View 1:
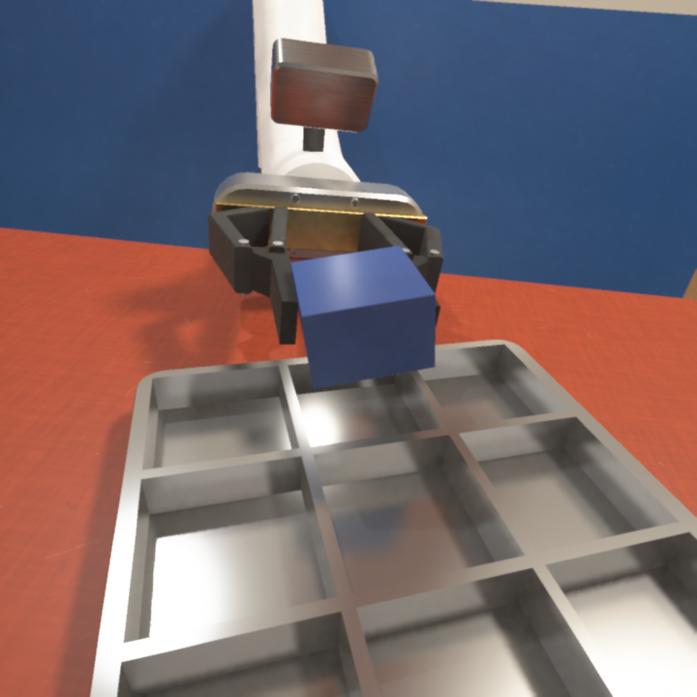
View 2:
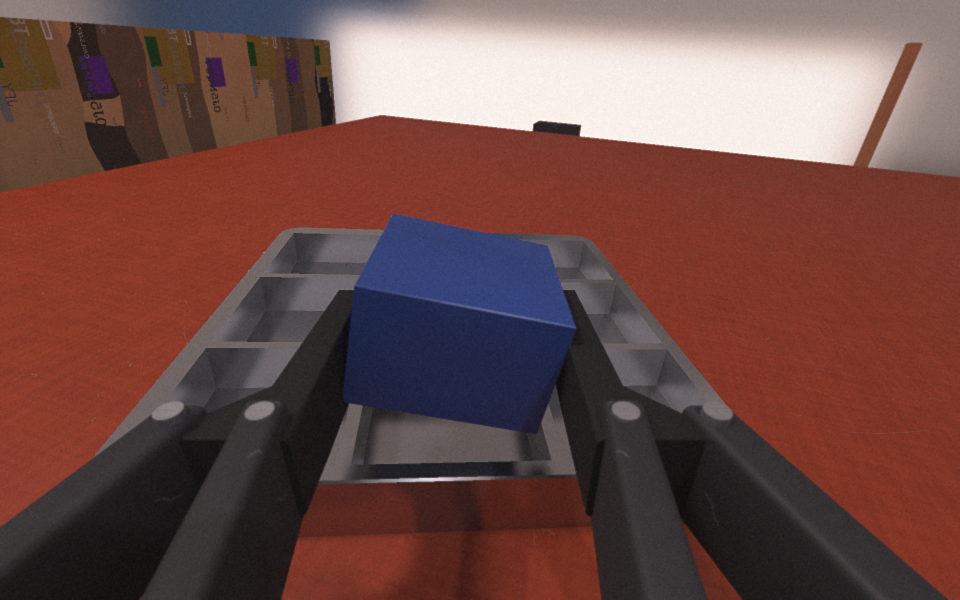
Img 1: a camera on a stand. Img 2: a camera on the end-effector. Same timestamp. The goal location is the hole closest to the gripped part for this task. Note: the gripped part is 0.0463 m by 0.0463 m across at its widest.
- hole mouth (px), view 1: [360, 394]
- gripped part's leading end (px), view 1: [362, 345]
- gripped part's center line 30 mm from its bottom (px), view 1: [356, 279]
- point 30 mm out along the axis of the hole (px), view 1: [366, 332]
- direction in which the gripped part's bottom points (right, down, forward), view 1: [0.09, 0.83, 0.55]
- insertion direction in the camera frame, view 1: [-0.06, 0.84, 0.53]
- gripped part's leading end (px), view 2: [447, 361]
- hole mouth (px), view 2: [450, 396]
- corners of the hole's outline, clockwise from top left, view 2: [374, 348], [520, 349], [551, 460], [350, 464]
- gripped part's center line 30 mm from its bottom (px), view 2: [469, 264]
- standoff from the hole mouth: 19.0 mm
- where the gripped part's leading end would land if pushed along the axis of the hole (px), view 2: [445, 413]
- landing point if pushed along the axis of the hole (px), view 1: [359, 383]
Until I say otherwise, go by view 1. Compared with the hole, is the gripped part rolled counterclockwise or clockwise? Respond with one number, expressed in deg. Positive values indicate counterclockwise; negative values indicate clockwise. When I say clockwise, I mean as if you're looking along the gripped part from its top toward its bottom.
-5
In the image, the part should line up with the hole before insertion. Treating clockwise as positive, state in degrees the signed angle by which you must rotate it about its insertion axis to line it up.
-5°
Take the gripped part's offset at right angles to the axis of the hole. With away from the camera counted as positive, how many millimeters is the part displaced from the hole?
7.8 mm
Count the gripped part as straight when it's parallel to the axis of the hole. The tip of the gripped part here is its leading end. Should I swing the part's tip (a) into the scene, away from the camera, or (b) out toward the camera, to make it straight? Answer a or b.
b
